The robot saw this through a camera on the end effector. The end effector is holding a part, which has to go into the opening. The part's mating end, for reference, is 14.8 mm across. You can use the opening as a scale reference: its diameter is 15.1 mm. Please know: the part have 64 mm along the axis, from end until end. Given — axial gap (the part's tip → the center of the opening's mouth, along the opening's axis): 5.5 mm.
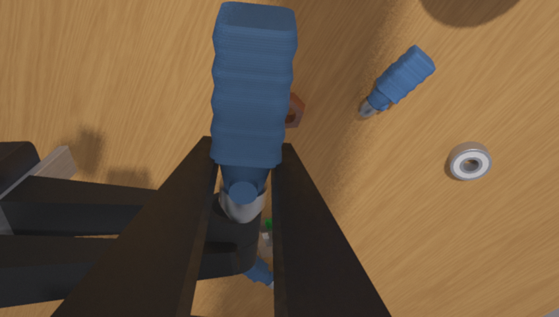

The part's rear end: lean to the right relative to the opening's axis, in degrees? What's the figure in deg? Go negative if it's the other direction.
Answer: 0
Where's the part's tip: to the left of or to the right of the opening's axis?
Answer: right
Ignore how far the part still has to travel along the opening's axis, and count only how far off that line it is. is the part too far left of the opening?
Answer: no
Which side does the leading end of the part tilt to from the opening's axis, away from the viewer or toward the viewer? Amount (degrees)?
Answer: away, 6°
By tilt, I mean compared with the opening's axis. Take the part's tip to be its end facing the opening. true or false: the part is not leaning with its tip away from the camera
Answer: false
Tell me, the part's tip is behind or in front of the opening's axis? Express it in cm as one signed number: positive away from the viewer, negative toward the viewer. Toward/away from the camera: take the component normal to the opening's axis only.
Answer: -1.16
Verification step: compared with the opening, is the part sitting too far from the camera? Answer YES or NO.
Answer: NO
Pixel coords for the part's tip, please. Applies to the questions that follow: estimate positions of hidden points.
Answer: (241, 213)
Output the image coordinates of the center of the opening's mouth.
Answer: (233, 206)
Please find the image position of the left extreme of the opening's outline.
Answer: (212, 204)
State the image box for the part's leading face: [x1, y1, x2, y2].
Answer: [227, 204, 255, 223]
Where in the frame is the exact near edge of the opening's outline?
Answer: (232, 219)
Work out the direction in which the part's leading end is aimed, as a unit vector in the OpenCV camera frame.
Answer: [-0.11, 0.82, 0.56]
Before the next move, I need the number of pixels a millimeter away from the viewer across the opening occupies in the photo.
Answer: 1.6
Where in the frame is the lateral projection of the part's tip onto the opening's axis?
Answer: (234, 193)
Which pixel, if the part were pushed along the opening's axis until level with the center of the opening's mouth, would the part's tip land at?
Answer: (240, 226)
